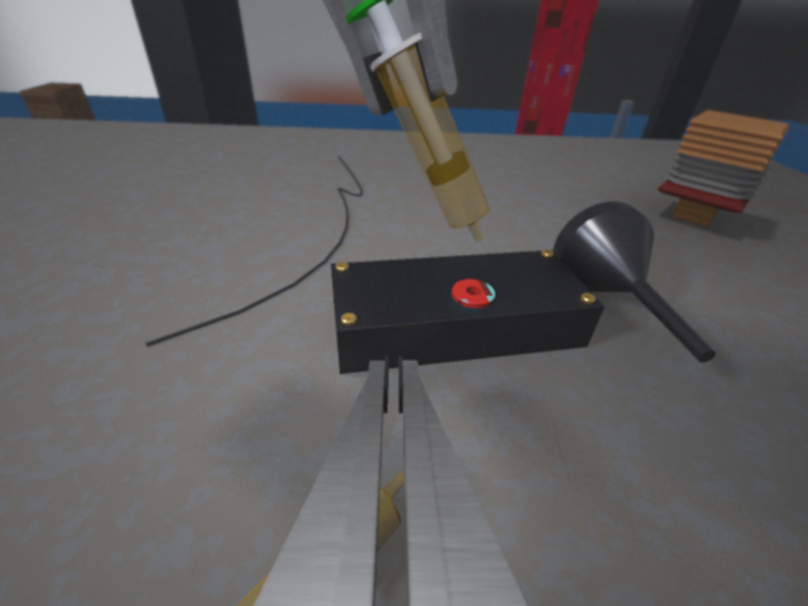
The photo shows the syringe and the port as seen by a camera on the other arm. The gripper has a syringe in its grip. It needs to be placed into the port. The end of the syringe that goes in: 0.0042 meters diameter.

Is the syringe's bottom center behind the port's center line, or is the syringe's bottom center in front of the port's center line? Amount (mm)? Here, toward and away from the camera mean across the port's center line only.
In front, 1.8 mm

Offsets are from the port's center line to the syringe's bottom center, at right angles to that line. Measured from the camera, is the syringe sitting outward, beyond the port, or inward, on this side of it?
Inward

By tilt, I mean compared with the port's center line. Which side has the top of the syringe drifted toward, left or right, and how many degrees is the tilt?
Left, 30.8°

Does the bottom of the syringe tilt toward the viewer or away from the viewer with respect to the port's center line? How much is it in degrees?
Toward, 1.3°

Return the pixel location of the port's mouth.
(473, 290)

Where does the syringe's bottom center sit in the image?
(479, 240)

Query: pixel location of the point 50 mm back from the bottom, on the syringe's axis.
(426, 121)

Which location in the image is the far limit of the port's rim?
(474, 286)

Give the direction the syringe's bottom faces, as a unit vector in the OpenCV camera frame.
[0.46, 0.78, 0.42]

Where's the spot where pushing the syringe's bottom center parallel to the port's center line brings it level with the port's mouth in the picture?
(470, 292)

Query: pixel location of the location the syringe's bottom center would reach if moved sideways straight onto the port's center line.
(483, 238)
